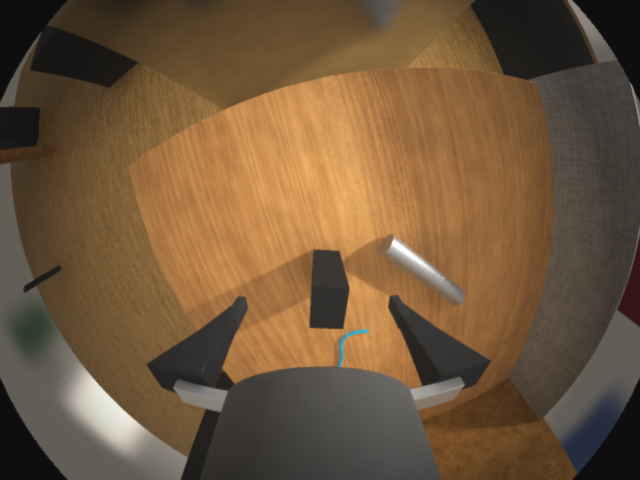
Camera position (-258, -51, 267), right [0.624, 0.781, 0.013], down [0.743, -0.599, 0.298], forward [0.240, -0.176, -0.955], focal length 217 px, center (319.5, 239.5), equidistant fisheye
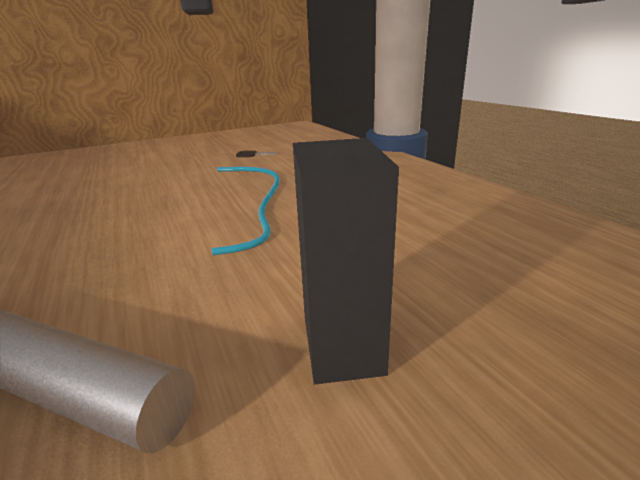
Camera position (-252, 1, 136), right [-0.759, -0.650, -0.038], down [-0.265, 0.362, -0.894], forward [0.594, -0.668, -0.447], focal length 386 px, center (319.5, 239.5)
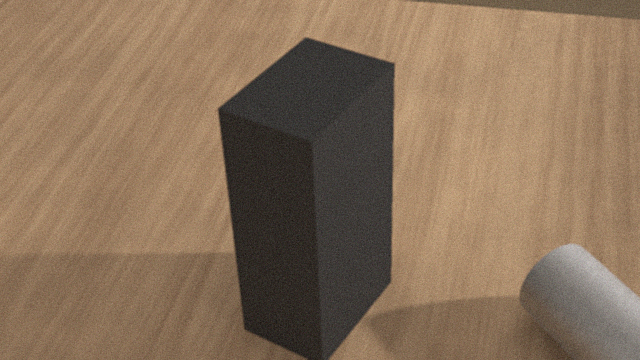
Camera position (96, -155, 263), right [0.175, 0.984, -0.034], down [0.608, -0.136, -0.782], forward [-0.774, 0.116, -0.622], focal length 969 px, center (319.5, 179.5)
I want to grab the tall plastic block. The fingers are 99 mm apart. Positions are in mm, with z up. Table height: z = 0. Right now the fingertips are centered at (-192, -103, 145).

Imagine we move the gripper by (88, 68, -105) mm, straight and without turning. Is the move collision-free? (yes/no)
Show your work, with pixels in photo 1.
Path of the gripper's tip: (317, 304) to (405, 269)
Height above the table: 145 mm to 39 mm
After 68 mm, a finger hits the tall plastic block at (311, 290).
Answer: no

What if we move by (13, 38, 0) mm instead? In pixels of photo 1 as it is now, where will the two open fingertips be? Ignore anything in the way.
(299, 287) and (438, 281)

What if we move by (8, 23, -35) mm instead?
(284, 272) and (402, 269)

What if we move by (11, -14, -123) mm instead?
(274, 259) and (353, 258)

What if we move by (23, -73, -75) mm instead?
(239, 310) and (324, 313)

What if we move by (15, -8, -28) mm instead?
(262, 300) and (379, 299)

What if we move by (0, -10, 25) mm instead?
(227, 331) and (386, 332)

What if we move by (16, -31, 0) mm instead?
(237, 335) and (364, 336)

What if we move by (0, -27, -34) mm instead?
(238, 295) and (351, 297)
